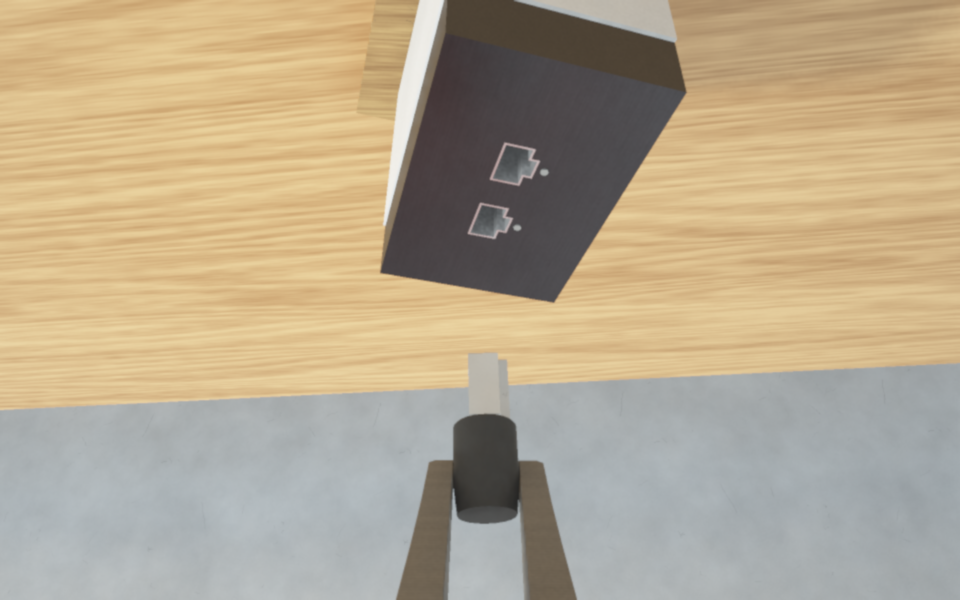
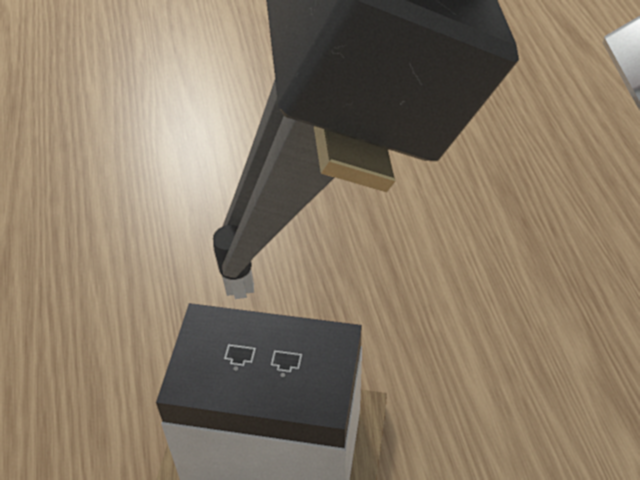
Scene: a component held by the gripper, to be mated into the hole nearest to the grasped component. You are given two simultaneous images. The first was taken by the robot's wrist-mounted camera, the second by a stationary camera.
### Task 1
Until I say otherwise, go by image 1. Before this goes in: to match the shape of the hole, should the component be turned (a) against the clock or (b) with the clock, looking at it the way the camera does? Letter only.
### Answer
b
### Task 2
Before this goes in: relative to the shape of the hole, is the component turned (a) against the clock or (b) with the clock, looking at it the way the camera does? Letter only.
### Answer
a
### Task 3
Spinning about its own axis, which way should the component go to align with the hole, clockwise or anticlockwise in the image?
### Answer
It should go clockwise.
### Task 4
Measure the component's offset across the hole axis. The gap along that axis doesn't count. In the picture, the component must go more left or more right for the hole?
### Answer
More right
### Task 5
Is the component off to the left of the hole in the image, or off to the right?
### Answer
It's off to the left.
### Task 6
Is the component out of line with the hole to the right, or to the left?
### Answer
left
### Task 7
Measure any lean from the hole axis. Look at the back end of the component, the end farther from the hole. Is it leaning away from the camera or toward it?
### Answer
Away
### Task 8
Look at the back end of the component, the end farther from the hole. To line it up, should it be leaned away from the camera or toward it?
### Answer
Toward it
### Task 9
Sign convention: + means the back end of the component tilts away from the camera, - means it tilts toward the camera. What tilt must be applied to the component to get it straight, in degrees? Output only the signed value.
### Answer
-3
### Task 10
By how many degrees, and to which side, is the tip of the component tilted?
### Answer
2° to the left
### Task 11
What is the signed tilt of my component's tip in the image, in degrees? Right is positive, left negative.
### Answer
-2°
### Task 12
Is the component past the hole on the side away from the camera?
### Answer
No
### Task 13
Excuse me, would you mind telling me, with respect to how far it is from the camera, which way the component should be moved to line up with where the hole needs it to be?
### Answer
Farther from the camera
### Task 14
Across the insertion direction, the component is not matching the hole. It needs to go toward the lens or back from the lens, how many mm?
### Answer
Back from the lens, 4.5 mm.
